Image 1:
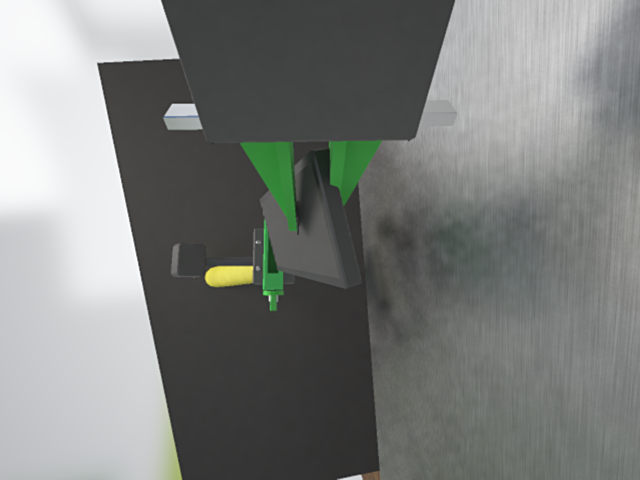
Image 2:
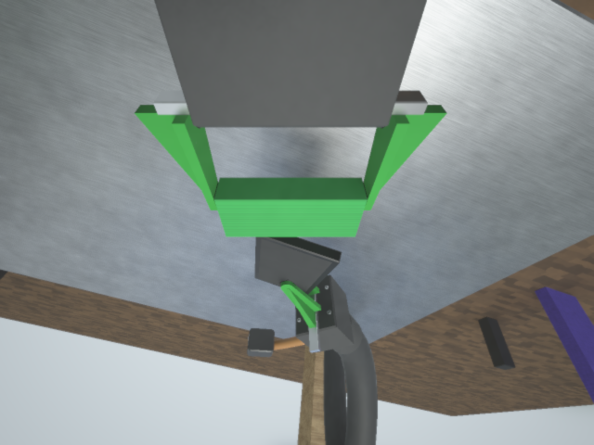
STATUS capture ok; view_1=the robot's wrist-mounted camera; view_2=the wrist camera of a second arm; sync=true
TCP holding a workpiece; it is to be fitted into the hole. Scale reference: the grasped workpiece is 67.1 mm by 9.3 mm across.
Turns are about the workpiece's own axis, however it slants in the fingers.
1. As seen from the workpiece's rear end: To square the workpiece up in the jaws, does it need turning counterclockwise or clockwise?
Clockwise
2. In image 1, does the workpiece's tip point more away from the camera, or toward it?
Away
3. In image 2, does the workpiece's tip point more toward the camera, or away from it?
Toward
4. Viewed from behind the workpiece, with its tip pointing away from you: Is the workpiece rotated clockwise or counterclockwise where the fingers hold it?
Counterclockwise
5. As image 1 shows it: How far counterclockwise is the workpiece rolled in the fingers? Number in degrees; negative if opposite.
14
